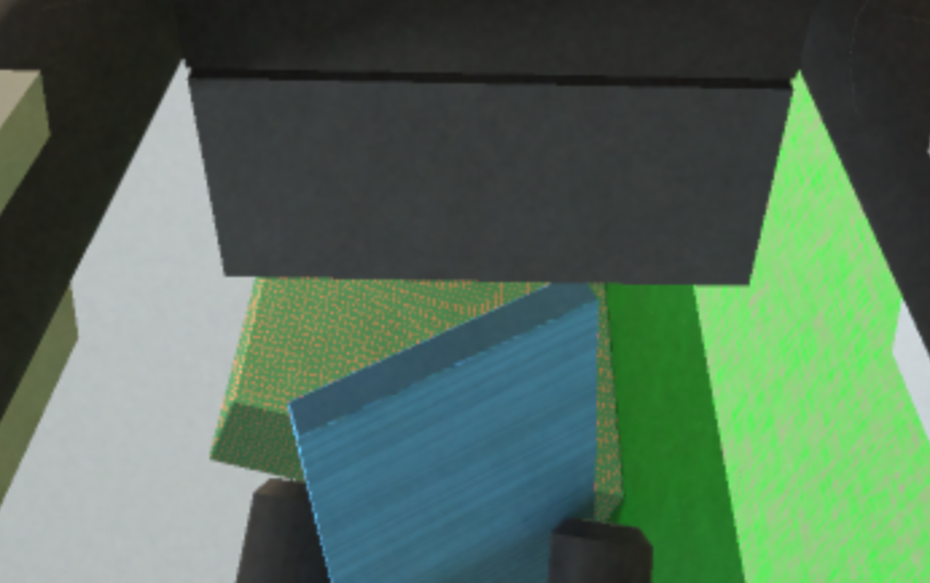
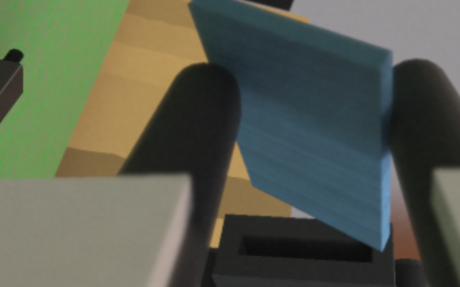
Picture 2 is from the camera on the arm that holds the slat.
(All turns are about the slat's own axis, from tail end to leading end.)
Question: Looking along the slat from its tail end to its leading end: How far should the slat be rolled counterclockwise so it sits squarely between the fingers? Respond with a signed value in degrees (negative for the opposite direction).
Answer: 30.1
